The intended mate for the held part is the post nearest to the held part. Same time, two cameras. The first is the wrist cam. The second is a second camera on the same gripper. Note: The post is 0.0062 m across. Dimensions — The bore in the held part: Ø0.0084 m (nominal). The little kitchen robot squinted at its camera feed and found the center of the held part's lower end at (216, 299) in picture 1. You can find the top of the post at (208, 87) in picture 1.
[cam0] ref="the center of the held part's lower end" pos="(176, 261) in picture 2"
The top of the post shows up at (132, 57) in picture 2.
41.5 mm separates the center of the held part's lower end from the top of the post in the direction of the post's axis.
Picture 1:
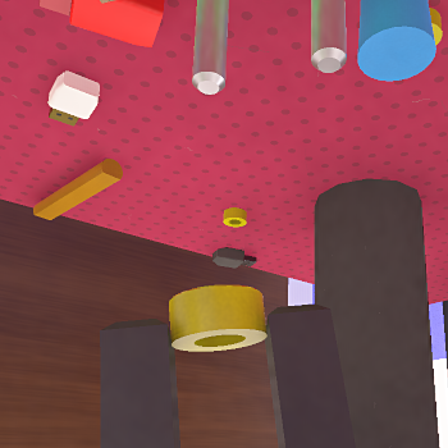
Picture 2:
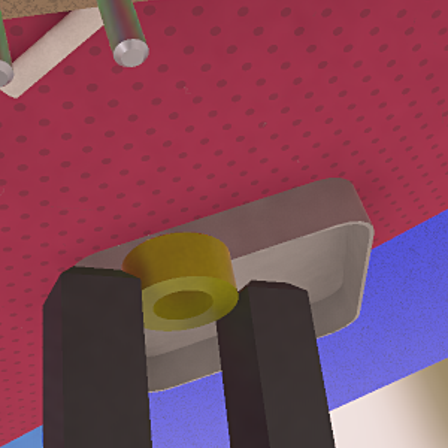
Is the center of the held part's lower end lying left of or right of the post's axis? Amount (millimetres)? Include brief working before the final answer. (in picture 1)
Leading end at (216, 299), post at (208, 87)
Gap along the axis ≈ 41.5 mm
Pushed straight on, it lands at (225, 86)
Its miss has a component of 17.0 px right
Scale that way ≈ 5.4 px/mm
Offset = 17.0 / 5.4 = 3.1 mm
=> 3.1 mm right
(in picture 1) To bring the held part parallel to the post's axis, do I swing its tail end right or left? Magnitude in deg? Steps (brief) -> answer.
Leading end at (216, 299)
10 mm back along its center line: (221, 358)
If it were straight, that would be at (213, 358)
The difference has a component of 8.2 px right
At about 6.22 px/mm, that's 8.2 / 6.22 = 1.3 mm
Its tail end leans asin(1.3 / 10) = 7° that way, so its leading end points left
=> 7 deg left
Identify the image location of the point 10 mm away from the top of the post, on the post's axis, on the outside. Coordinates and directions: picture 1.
(205, 134)
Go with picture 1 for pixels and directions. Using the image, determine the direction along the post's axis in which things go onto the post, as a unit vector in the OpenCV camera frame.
[0.01, -0.96, 0.27]
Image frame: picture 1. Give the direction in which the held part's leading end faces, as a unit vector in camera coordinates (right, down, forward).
[-0.12, -0.96, 0.26]
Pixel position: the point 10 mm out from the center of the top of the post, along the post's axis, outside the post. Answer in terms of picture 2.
(146, 100)
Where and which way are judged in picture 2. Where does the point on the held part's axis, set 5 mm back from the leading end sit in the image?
(181, 291)
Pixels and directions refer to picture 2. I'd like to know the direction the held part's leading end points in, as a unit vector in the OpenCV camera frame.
[-0.19, -0.85, 0.50]
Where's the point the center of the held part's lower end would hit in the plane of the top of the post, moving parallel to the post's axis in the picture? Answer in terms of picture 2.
(113, 58)
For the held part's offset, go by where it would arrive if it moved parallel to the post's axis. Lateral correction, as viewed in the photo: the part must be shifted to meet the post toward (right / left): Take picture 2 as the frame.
Right
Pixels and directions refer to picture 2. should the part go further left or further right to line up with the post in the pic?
further right
